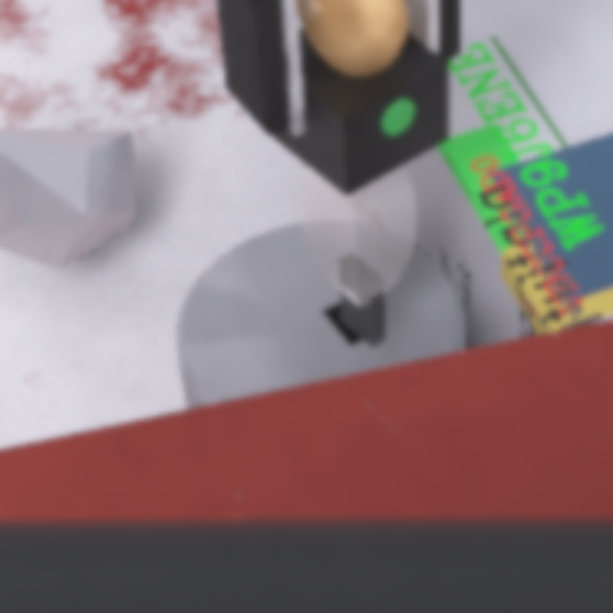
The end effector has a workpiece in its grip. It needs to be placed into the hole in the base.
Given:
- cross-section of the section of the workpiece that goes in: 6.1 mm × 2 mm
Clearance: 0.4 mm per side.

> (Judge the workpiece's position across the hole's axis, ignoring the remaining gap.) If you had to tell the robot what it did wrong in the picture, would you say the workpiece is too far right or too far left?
I'd say it's too far right.

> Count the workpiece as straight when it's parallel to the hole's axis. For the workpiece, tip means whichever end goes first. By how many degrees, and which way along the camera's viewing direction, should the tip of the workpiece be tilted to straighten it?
4° away from the camera

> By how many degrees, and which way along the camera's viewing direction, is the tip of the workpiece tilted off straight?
4° toward the camera

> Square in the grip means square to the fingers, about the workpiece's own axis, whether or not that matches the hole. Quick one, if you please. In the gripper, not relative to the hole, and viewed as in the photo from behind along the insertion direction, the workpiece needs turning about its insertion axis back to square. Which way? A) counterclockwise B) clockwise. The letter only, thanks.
B

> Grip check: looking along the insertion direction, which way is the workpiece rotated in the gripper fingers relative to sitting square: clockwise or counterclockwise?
Counterclockwise

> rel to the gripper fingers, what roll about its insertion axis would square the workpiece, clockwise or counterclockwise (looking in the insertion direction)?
clockwise

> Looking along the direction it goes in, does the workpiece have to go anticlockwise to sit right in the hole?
No

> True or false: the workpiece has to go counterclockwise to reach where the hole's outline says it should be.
False.

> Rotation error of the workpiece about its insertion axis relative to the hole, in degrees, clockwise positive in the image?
-8

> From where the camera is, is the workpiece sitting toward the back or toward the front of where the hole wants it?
front

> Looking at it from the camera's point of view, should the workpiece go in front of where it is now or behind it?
behind
